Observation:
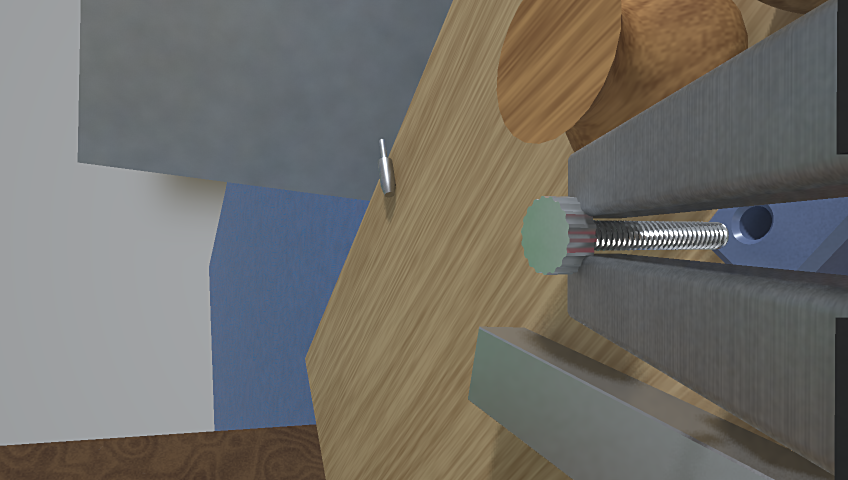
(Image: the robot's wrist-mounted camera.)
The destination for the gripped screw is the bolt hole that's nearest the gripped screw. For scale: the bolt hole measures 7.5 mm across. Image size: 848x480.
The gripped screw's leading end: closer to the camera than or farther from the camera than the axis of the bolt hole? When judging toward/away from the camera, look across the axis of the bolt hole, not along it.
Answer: Farther
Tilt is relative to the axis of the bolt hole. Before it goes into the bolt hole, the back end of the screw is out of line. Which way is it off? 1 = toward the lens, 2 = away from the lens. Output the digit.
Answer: 1
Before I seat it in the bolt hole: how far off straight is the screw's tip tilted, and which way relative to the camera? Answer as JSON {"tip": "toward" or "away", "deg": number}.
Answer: {"tip": "away", "deg": 4}
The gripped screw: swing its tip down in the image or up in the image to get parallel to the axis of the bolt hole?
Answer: Down
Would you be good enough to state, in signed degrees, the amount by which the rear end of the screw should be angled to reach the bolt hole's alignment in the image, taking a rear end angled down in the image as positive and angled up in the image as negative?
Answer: -9°
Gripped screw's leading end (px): (717, 235)
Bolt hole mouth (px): (751, 222)
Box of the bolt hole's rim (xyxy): [735, 205, 768, 239]
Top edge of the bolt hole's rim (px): (757, 205)
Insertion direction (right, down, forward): [0.91, 0.16, 0.38]
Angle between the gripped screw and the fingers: 64°
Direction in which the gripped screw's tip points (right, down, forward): [0.91, 0.00, 0.41]
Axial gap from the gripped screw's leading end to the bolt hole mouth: 5.5 mm
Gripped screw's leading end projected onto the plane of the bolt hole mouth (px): (735, 239)
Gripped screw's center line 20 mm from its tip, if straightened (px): (647, 219)
